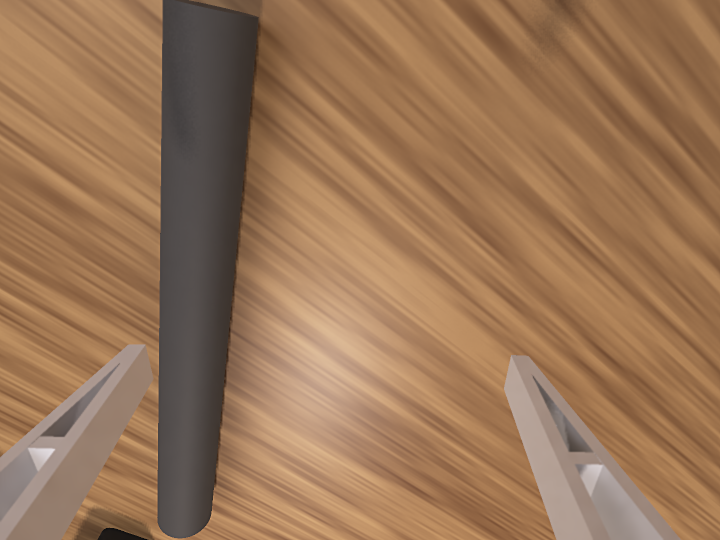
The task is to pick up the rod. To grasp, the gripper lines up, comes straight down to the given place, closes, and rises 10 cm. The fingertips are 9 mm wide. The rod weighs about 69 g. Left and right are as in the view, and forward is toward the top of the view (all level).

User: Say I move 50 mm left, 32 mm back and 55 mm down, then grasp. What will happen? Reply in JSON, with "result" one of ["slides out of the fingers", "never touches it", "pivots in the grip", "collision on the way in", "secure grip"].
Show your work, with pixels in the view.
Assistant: Open fingertips: (91, 333) and (311, 340)
Their height above the table: 6 mm
Way in: clear.
The fingers overlap it by 16 mm from their tips.
Width at the pads: 23 mm
Once gripped, the pads press on it about 10° from head-on.
Weight: about 69 g
Center of mass: (194, 331), 6 mm horizontally from the middle of where it's gripped
The pads can hold that.
Answer: {"result": "secure grip"}

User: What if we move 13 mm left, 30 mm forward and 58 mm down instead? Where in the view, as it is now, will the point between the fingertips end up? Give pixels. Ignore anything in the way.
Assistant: (297, 159)

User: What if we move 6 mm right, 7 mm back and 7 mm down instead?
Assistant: (354, 372)

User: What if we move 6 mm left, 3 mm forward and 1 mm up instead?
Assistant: (301, 358)

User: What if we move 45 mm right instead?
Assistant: (535, 369)

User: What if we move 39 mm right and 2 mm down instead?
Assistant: (507, 364)

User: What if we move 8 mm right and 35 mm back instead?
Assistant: (366, 478)

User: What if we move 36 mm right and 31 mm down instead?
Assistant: (467, 294)

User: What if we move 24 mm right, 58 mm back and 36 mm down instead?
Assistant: (413, 434)
